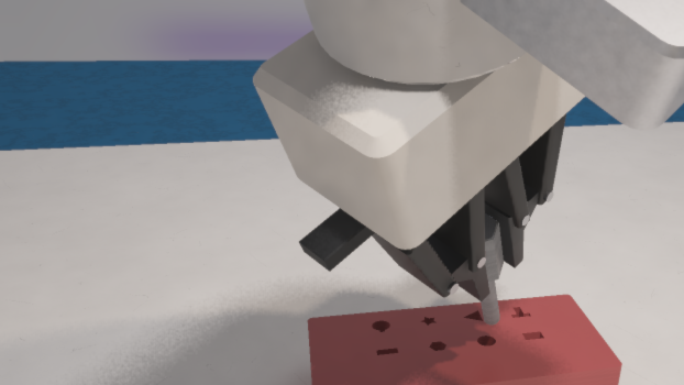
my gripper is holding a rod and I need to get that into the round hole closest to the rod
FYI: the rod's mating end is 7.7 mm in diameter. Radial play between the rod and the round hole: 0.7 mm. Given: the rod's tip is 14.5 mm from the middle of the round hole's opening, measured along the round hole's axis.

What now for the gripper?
Tilt the rod's tail end 7° right and 27° farther from the camera, pivoting on its leading end. Move the rod 1.9 mm left and 2.4 mm farther from the camera. Then slide it straight in.
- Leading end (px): (491, 318)
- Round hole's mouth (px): (486, 340)
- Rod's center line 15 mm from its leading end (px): (489, 300)
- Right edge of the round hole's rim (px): (495, 341)
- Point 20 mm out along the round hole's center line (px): (488, 305)
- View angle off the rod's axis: 32°
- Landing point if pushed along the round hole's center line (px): (490, 343)
